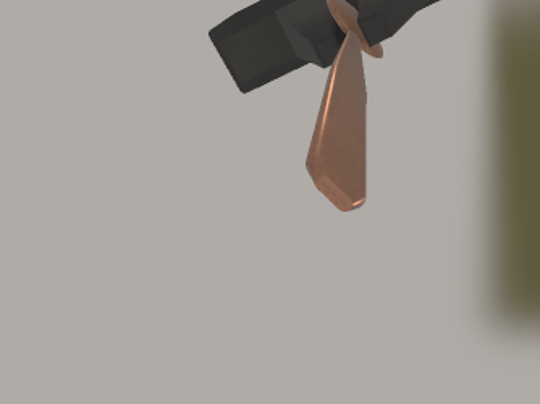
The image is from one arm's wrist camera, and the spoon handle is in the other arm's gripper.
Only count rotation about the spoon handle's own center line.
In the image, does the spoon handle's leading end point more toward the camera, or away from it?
Toward

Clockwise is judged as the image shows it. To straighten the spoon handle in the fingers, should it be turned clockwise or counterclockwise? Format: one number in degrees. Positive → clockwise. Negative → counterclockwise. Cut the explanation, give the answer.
17

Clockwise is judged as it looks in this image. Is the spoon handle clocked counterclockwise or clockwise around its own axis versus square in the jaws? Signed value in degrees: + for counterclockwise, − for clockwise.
17

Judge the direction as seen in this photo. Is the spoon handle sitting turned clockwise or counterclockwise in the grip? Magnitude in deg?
Counterclockwise, 17 degrees

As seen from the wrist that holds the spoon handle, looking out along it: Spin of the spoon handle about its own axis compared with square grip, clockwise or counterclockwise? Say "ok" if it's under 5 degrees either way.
Clockwise
